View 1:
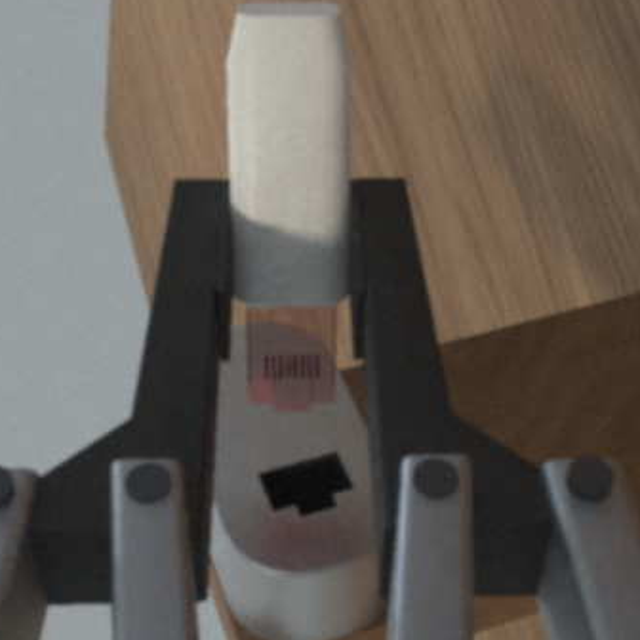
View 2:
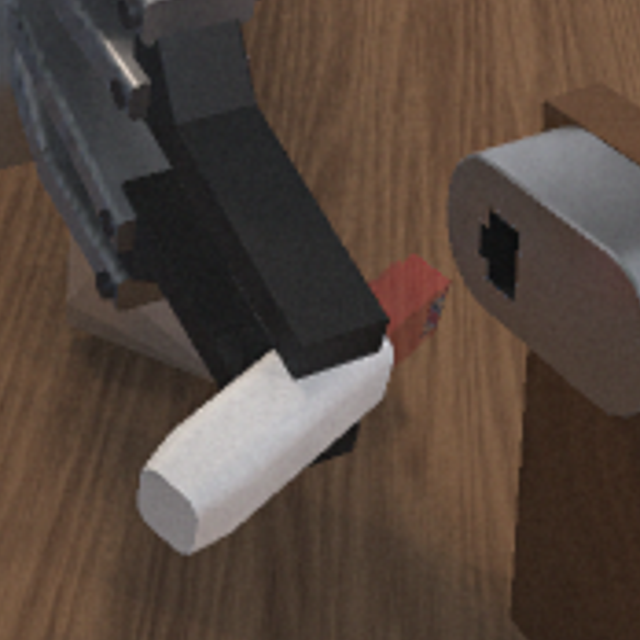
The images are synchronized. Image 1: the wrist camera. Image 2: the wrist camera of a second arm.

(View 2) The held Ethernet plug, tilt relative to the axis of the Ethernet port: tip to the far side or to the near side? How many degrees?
11° to the far side
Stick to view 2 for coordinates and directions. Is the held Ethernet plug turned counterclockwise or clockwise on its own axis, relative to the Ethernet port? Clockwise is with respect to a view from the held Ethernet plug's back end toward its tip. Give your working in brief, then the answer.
Across its tip, its midline runs from (401, 274) to (449, 310)
Matched to the Ethernet port, that would run from (400, 281) to (450, 303)
So it's rolled about 18° clockwise
Final answer: Clockwise
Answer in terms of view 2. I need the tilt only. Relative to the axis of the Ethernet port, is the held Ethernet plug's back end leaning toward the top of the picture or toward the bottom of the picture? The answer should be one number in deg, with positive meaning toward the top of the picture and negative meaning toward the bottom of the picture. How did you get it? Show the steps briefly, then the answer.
Tip at (425, 292)
50 mm back along its center line: (177, 502)
If it were straight, that would be at (98, 403)
The difference has a component of 117.2 px toward the bottom of the picture
At about 7.98 px/mm, that's 117.2 / 7.98 = 14.7 mm
Its back end leans asin(14.7 / 50) = 17° that way, so its tip points toward the top of the picture
Final answer: -17
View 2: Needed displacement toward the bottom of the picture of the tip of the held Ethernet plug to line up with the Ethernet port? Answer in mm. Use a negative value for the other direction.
-1.5
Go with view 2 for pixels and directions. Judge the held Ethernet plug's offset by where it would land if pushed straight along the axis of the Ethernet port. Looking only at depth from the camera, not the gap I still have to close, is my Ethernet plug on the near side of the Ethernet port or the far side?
It's on the near side.
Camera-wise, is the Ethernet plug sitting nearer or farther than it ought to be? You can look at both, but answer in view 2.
nearer
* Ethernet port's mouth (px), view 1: (305, 481)
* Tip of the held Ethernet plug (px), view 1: (292, 392)
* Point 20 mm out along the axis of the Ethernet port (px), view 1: (305, 385)
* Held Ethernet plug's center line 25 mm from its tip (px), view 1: (290, 219)
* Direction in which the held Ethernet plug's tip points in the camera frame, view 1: [-0.01, 0.93, 0.35]
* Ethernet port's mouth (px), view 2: (502, 256)
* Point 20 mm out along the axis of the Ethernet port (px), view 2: (385, 295)
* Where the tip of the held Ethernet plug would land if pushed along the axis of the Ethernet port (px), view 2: (515, 262)
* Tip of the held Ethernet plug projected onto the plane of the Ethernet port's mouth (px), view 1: (293, 465)
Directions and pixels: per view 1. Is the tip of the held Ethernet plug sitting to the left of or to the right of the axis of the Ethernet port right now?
Left
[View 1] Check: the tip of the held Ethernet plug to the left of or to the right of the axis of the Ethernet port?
Left
